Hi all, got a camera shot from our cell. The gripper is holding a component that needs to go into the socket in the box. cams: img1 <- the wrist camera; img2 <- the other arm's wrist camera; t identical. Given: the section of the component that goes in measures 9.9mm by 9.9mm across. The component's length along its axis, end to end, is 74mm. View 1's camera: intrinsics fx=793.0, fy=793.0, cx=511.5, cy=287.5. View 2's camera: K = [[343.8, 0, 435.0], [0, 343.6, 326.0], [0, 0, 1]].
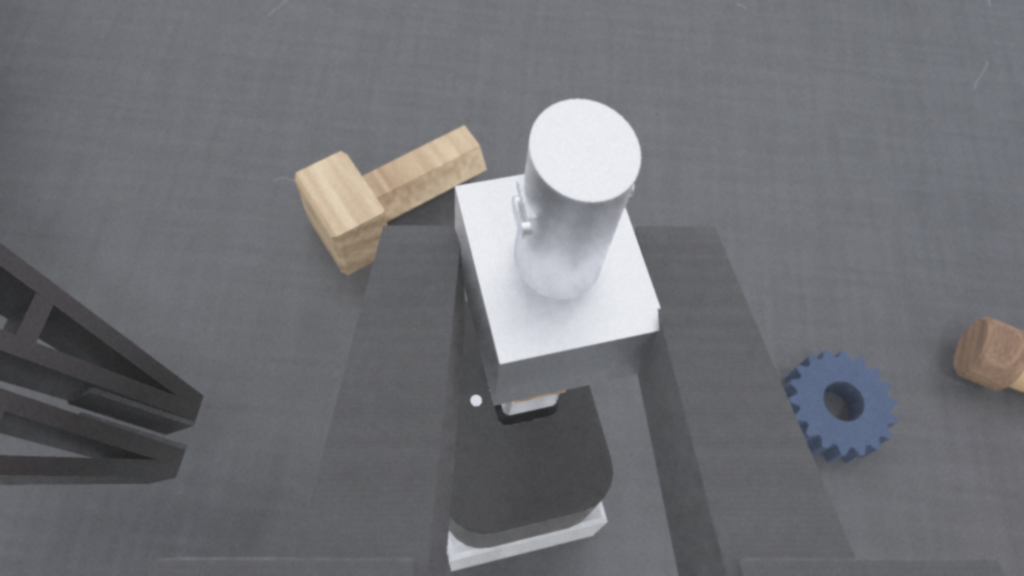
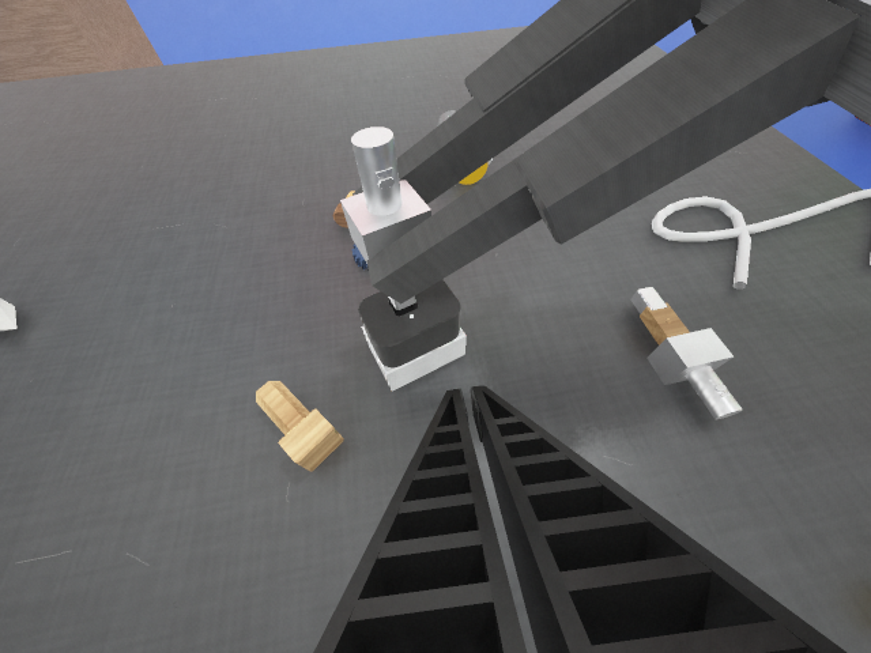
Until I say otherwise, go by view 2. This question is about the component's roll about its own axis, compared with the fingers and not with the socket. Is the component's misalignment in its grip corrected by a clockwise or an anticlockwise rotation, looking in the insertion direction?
Clockwise
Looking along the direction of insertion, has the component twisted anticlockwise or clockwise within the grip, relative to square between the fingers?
anticlockwise
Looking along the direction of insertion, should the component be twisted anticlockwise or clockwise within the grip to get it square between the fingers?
clockwise
